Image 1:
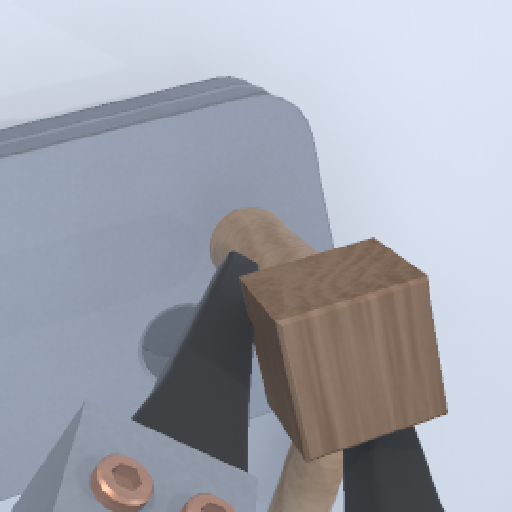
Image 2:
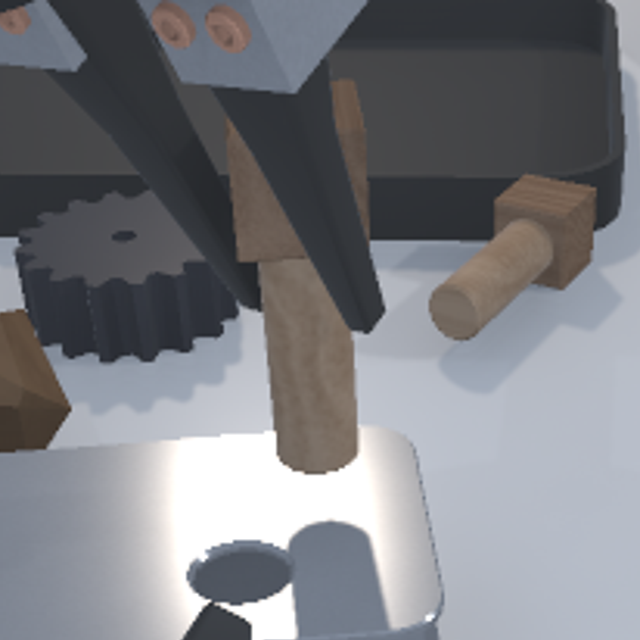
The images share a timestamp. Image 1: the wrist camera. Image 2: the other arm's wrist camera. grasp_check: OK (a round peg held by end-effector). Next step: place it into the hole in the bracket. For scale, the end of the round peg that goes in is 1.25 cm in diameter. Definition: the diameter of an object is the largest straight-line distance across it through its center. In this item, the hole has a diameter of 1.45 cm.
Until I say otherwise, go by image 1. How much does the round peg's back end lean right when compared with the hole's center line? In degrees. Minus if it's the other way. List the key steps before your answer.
Tip at [248, 244]
50 mm back along its center line: [361, 366]
If it were straight, that would be at [361, 366]
The difference has a component of 0.0 px right
At about 8.57 px/mm, that's 0.0 / 8.57 = 0.0 mm
Its back end leans asin(0.0 / 50) = 0° that way
Final answer: 0

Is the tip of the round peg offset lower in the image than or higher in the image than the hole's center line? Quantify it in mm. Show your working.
Tip at [248, 244], hole at [186, 348]
Gap along the axis ≈ 7.8 mm
Pushed straight in, it lands at [236, 232]
Its miss has a component of 111.0 px up in the image
Scale that way ≈ 5.71 px/mm
Offset = 111.0 / 5.71 = 19.4 mm
Final answer: 19.4 mm higher
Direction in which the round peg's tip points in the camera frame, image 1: [-0.31, -0.33, 0.89]
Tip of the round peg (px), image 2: [318, 454]
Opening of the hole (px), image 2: [241, 571]
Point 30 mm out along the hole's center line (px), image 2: [219, 387]
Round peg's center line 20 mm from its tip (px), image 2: [309, 333]
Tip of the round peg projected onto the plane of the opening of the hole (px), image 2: [321, 498]

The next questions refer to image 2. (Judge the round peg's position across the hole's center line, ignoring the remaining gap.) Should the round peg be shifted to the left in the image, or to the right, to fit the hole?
It should be shifted to the left.

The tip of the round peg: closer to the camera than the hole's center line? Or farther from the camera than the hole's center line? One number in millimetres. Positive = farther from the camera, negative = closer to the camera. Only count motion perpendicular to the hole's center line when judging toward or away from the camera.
17.1

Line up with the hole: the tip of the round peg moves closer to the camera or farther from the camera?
Closer
